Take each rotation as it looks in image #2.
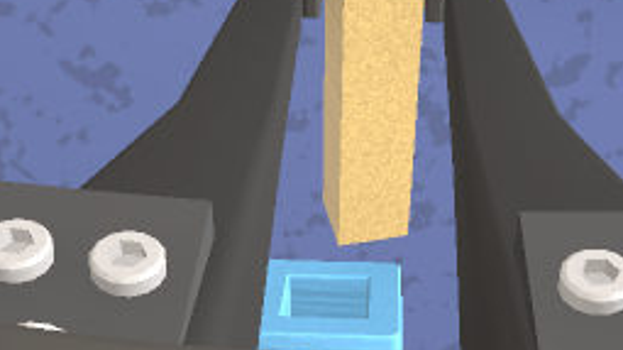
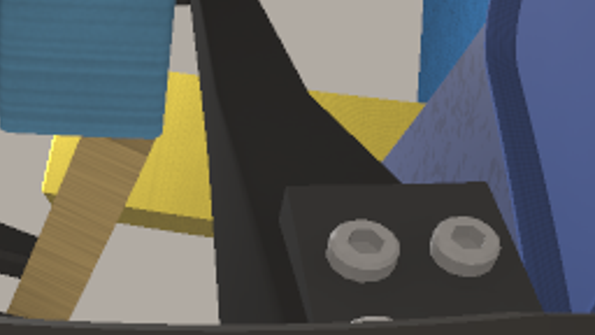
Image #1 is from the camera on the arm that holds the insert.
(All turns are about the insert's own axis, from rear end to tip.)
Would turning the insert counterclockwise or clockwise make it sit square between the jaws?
Counterclockwise
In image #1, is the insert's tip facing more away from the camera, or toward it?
Away
